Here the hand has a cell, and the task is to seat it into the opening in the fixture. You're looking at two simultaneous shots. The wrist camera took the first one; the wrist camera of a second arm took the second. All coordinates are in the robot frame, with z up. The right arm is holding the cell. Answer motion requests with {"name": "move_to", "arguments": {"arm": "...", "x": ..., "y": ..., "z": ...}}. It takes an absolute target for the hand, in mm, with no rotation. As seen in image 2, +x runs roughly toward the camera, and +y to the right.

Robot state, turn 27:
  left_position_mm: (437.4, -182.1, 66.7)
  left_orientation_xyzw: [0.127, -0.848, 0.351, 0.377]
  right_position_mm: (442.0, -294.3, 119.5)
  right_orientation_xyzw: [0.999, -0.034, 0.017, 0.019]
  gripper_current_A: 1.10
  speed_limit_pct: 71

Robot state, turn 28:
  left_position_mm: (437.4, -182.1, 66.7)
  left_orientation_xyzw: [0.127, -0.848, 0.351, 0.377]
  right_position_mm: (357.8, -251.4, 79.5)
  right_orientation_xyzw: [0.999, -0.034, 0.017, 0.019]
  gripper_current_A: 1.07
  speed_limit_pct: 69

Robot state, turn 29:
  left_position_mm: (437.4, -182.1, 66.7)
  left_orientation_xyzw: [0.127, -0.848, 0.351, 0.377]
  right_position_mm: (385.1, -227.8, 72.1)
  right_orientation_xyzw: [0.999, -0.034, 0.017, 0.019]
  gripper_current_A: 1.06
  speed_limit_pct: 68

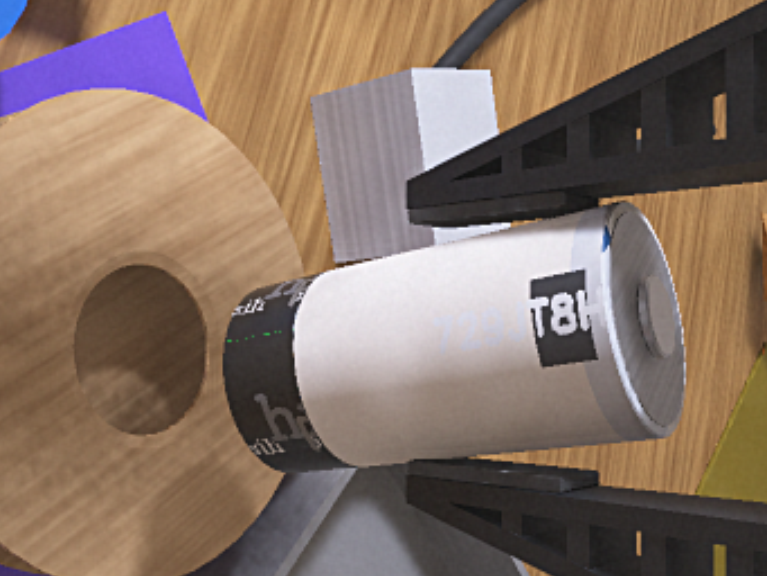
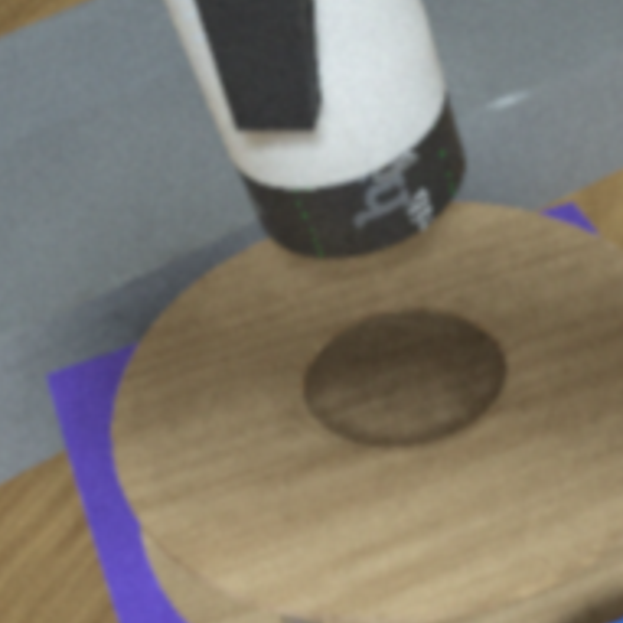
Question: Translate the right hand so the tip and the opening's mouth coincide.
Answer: {"name": "move_to", "arguments": {"arm": "right", "x": 390.1, "y": -225.4, "z": 46.4}}

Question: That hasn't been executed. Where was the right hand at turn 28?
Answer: (357.8, -251.4, 79.5)
